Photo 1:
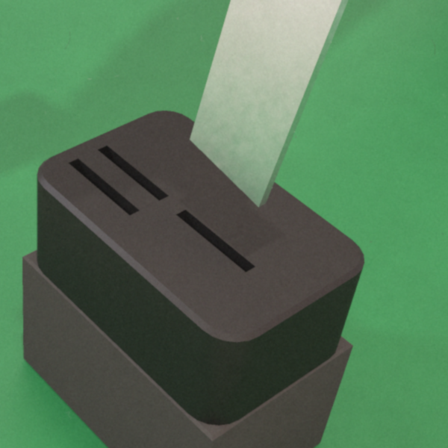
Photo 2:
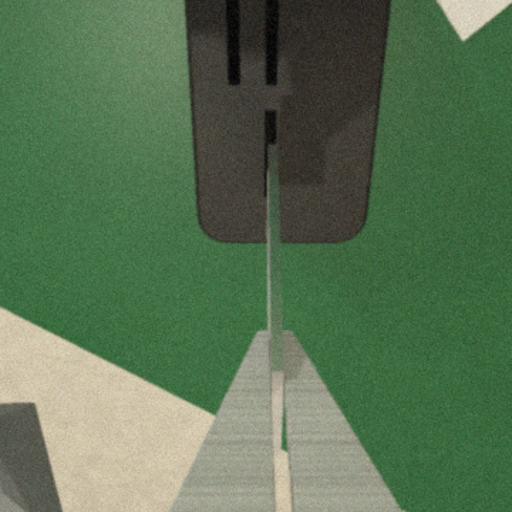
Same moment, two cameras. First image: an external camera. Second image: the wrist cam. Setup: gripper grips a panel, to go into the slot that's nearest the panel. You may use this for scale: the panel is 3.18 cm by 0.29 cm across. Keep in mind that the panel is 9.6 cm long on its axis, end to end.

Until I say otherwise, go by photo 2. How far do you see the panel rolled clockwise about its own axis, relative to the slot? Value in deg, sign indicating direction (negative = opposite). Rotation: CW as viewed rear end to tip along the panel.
0
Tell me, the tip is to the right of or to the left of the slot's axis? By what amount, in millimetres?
0 mm
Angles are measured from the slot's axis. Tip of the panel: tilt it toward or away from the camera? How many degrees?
Away, 9°
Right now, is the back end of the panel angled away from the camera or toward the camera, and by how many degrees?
Away from the camera, 9 degrees
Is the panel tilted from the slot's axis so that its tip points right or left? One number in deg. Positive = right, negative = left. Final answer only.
1
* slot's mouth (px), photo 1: [214, 240]
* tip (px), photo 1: [226, 171]
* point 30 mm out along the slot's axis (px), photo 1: [227, 167]
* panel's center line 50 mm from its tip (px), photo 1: [271, 41]
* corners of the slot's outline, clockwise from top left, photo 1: [175, 214], [185, 209], [255, 266], [245, 272]
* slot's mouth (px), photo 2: [270, 155]
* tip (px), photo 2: [271, 187]
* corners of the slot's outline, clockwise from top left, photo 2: [264, 110], [276, 110], [275, 197], [264, 197]
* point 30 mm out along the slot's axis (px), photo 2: [271, 189]
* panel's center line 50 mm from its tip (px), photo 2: [273, 286]
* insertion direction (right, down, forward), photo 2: [0.00, -0.60, 0.80]
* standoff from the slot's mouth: 28 mm
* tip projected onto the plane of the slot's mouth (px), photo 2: [270, 155]
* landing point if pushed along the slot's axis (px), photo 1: [215, 239]
